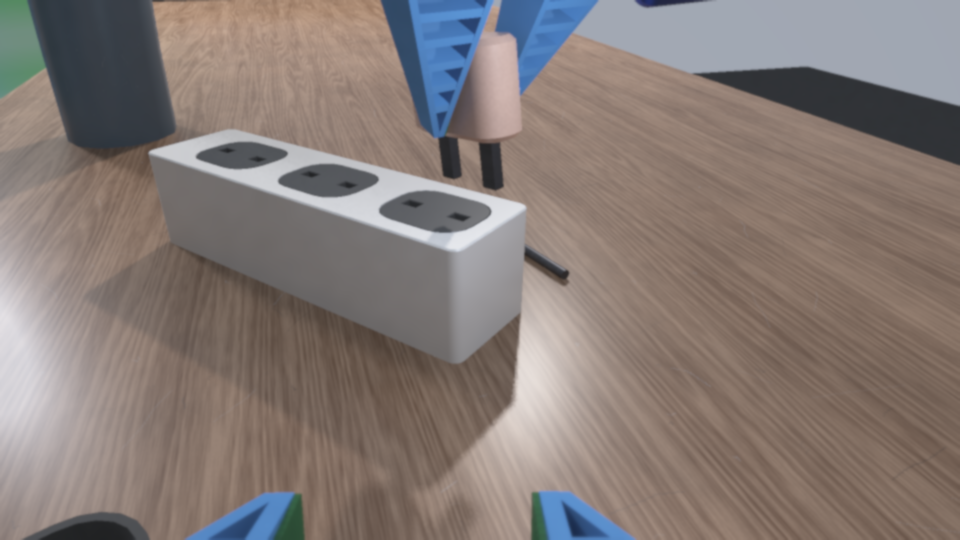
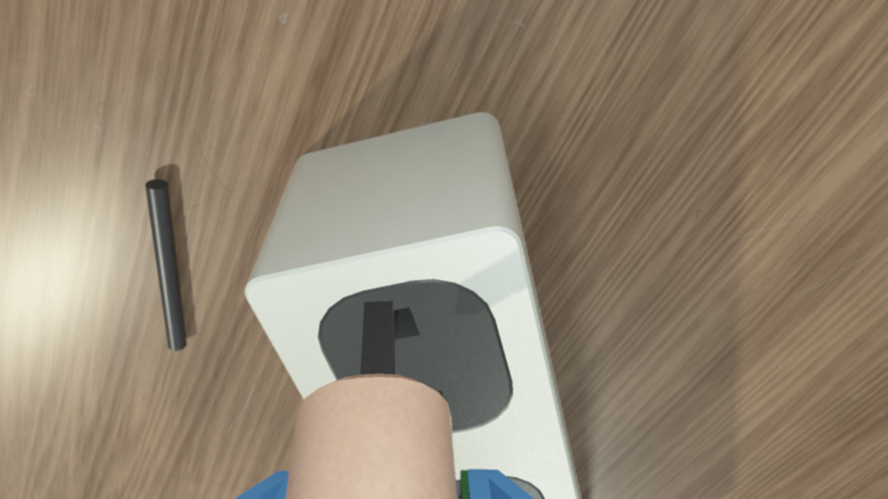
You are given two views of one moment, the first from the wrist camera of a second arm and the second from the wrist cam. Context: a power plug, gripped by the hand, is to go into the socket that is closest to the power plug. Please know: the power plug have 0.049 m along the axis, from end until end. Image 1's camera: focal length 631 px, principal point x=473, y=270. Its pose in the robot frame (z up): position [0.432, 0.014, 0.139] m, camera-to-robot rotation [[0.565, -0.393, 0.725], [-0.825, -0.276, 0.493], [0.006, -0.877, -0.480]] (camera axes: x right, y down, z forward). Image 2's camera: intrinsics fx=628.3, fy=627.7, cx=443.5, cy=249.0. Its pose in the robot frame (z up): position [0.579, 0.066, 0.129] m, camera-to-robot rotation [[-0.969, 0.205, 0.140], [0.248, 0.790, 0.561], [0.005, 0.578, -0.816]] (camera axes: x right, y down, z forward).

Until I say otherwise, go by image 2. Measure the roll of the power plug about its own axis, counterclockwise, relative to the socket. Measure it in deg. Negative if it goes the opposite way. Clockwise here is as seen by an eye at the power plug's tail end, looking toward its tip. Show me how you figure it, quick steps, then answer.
Across its tip, its midline runs from x=371, y=363 to x=397, y=362
Matched to the socket, that would run from x=372, y=365 to x=397, y=360
So it's rolled about 14° clockwise
Answer: -14

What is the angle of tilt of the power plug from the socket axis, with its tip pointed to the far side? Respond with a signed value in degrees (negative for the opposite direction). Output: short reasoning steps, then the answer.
Tip at x=384, y=362
20 mm back along its center line: x=382, y=483
If it were straight, that would be at x=373, y=474
The difference has a component of 9.1 px to the far side
At about 4.63 px/mm, that's 9.1 / 4.63 = 2.0 mm
Its tail end leans asin(2.0 / 20) = 6° that way, so its tip points to the near side
Answer: -6

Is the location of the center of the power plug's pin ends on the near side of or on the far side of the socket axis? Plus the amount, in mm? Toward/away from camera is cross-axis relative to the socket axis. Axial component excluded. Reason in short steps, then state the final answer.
Image 2: tip at x=384, y=362, socket at x=419, y=367
Image 1: tip at x=472, y=182, socket at x=435, y=209
Let g be the gap along the axis, d the offset away from image 2's camera, and s the offset to the right in image 2
s ≈ -5.9 mm
In image 2 it looks -0.5 mm out along the axis: 0.72 g + 0.69 d + 0.02 s = -0.5
In image 1 it looks 9.4 mm out along the axis: 0.92 g + 0.33 d - 0.21 s = 9.4
Solving: g = 14.5 mm, d = -15.7 mm
Answer: near side, 15.7 mm

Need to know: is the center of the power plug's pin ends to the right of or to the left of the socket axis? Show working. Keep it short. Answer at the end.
Tip at x=384, y=362, socket at x=419, y=367
Gap along the axis ≈ 14.5 mm
Pushed straight in, it lands at x=390, y=302
Its miss has a component of 32.5 px left
Scale that way ≈ 5.52 px/mm
Offset = 32.5 / 5.52 = 5.9 mm
Answer: left

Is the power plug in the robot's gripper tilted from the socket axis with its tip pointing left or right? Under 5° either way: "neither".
neither

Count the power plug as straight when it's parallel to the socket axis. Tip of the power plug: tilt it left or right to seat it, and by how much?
Right by 3°
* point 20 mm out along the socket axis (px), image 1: x=433, y=158
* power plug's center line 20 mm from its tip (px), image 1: x=466, y=126
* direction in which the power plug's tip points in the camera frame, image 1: [0.10, 0.89, 0.44]
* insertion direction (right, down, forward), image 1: [-0.01, 0.88, 0.48]
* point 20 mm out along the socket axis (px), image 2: x=415, y=456
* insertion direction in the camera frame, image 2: [0.00, -0.58, 0.82]
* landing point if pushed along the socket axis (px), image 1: x=472, y=219

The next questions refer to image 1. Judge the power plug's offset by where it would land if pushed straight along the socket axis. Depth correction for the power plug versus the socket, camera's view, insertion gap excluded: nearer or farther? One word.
farther

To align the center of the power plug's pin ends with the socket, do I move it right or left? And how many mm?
left, 13.7 mm

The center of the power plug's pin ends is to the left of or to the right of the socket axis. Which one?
right
